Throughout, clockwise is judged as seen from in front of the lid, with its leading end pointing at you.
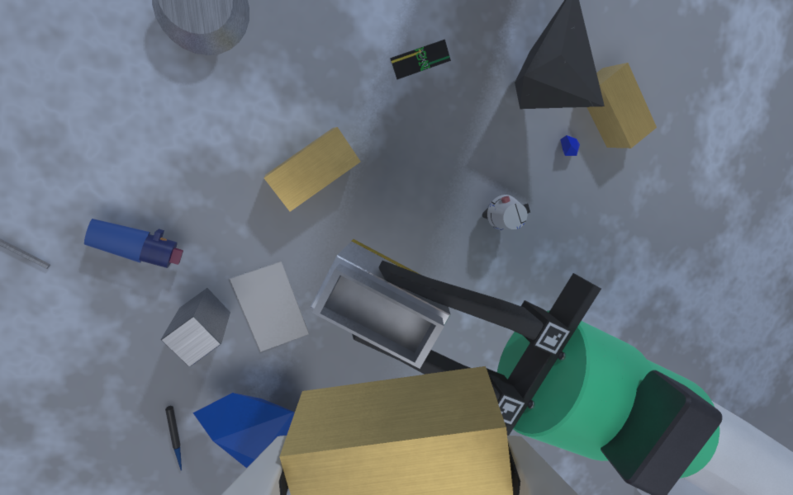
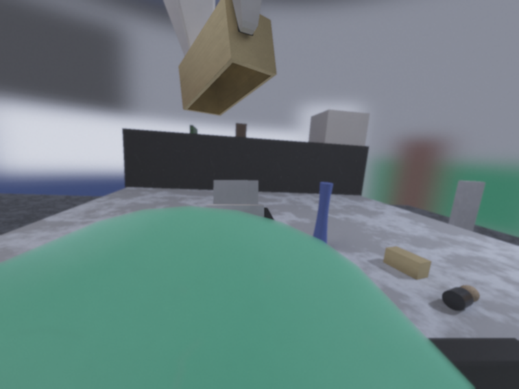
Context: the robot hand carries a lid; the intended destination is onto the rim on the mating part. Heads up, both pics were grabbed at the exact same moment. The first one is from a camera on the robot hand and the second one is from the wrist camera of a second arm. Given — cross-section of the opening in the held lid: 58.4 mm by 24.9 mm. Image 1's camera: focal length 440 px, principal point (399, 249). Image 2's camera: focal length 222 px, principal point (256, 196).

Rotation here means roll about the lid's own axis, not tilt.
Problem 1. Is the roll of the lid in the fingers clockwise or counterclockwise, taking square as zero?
Clockwise
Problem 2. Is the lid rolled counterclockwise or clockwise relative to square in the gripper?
Clockwise
